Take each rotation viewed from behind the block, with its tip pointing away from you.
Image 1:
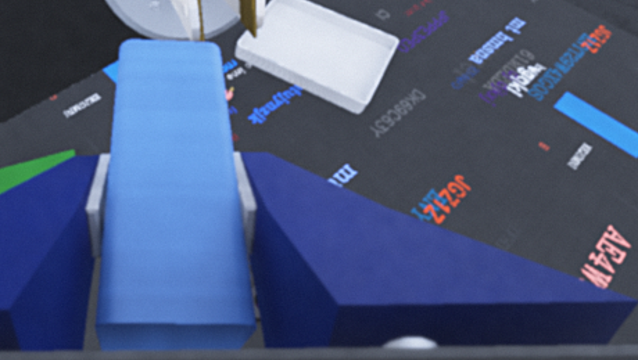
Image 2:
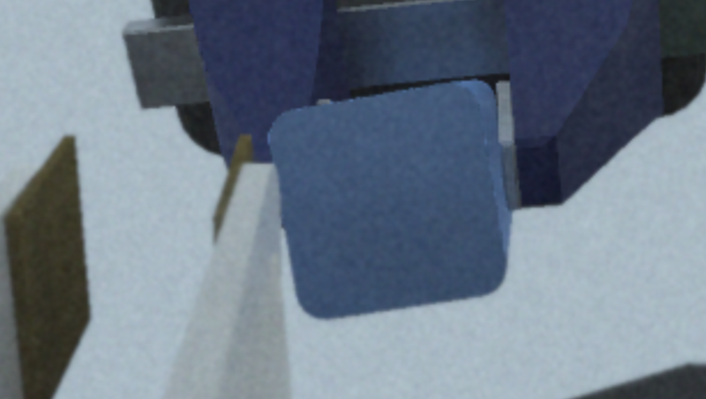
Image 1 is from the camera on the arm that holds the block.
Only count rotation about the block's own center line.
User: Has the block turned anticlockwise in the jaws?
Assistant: no
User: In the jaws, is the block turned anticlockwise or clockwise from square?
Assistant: clockwise
